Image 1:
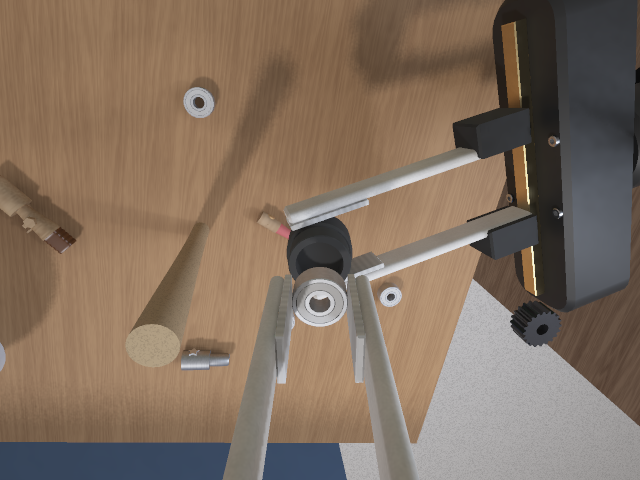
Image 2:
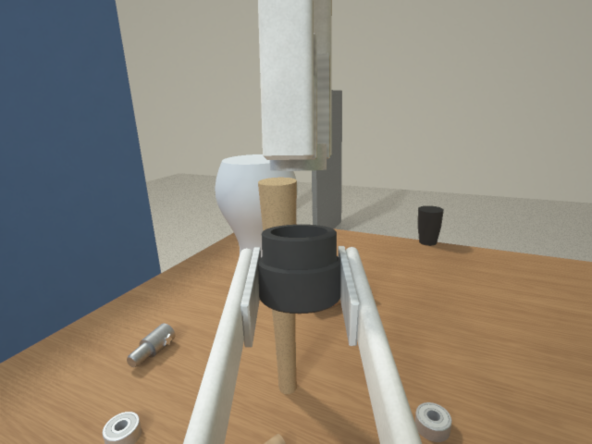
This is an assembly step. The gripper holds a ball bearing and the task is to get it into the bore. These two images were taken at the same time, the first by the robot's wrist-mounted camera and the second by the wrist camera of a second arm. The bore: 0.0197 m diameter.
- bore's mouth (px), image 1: (319, 264)
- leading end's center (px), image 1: (319, 290)
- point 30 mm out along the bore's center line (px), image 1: (319, 304)
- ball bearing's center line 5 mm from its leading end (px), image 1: (319, 298)
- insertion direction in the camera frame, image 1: [-0.01, -0.37, 0.93]
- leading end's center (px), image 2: (298, 169)
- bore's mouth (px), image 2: (299, 231)
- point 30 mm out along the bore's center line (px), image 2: (297, 142)
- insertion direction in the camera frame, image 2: [0.01, 0.98, 0.17]
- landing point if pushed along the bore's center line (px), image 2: (299, 231)
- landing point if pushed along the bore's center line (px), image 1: (319, 264)
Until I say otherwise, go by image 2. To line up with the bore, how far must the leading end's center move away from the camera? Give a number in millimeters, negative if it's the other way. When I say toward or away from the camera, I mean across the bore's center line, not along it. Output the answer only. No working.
0
